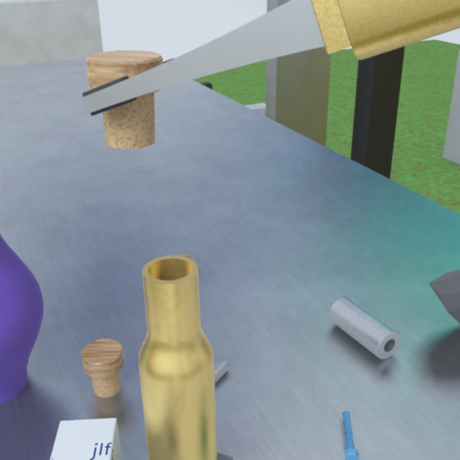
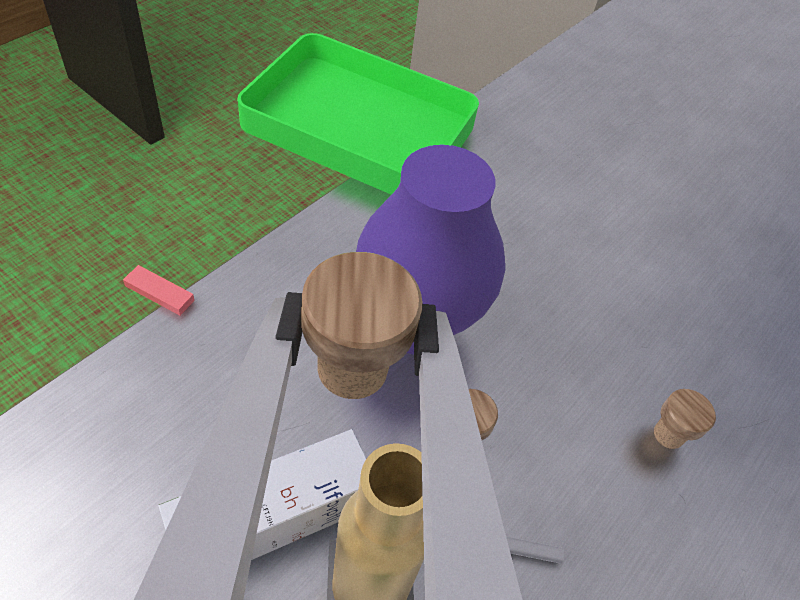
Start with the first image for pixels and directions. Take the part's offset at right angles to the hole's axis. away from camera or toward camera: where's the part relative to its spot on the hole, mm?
toward camera, 16 mm
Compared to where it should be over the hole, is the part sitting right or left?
left
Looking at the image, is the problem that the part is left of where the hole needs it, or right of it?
It's left of it.
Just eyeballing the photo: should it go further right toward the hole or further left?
It should go further right.
